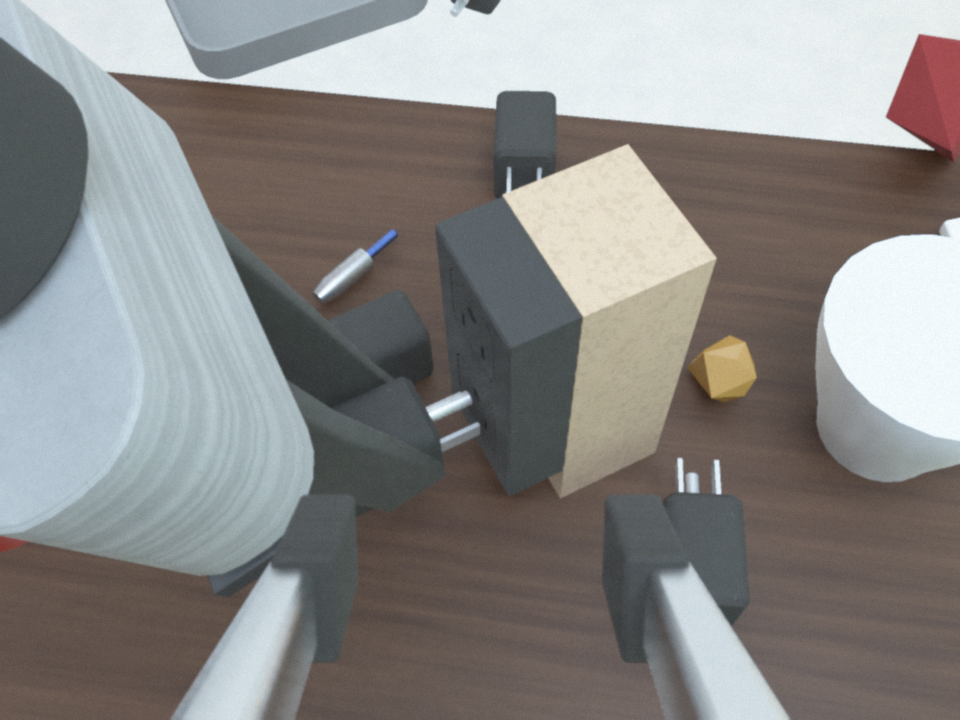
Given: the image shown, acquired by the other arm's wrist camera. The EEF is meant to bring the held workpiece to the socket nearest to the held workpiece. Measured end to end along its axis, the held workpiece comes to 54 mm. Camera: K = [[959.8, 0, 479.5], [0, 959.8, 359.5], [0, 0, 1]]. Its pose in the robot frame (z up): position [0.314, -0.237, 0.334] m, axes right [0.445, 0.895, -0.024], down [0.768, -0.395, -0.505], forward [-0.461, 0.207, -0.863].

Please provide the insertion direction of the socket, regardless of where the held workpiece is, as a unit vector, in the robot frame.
[0.00, 1.00, 0.00]
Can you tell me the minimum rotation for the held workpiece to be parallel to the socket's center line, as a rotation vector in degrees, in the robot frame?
[0, 0, 0]
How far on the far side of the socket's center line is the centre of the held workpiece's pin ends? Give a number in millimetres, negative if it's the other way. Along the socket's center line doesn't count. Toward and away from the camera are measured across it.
0
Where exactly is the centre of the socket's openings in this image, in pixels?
[476, 402]
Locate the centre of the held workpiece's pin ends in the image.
[470, 405]
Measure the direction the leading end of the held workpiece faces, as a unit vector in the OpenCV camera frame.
[0.89, -0.40, 0.21]
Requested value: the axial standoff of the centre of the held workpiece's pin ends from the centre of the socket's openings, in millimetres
2
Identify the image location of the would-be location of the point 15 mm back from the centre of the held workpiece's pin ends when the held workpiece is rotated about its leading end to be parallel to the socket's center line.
[429, 424]
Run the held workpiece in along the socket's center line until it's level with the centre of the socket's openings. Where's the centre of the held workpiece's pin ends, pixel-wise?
[476, 402]
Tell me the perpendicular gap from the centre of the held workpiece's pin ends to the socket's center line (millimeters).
0
